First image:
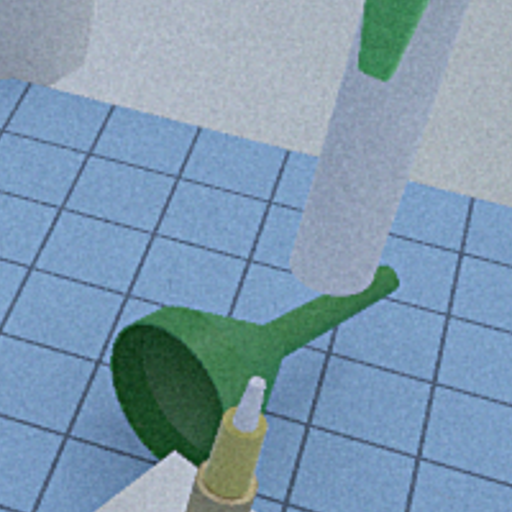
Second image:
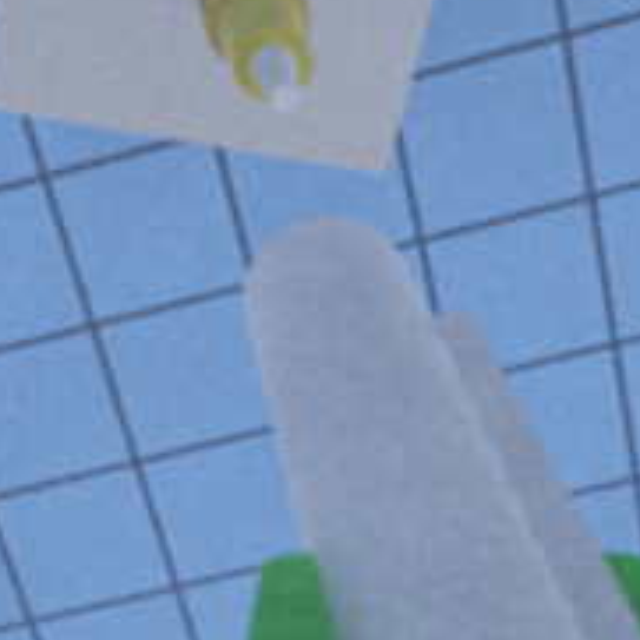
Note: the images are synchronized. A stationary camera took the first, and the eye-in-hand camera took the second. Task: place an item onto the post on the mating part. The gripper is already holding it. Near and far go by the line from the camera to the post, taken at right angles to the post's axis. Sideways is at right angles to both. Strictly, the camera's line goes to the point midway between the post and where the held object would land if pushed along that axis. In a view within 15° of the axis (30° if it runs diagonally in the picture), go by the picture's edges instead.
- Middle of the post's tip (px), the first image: x=257, y=382
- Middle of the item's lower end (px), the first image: x=330, y=269
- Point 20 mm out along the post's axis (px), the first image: x=287, y=287
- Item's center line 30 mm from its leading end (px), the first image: x=388, y=87
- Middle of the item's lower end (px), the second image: x=324, y=290
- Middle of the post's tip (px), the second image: x=285, y=98
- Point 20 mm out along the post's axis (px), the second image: x=317, y=187
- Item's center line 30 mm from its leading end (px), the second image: x=407, y=522
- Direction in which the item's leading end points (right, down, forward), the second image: [-0.01, -0.43, 0.90]
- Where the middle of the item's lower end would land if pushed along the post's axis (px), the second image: x=282, y=156
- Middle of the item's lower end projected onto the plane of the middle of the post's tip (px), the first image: x=287, y=398
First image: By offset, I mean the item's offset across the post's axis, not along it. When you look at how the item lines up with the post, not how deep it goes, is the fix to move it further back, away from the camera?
Yes
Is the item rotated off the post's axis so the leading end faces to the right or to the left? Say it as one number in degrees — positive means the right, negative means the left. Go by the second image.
-1
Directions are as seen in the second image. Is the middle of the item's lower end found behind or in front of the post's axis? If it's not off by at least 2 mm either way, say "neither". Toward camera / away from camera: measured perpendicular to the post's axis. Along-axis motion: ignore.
Behind
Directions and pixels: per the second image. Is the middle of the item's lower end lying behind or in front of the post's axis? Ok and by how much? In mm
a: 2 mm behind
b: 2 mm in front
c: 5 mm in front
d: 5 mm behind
d
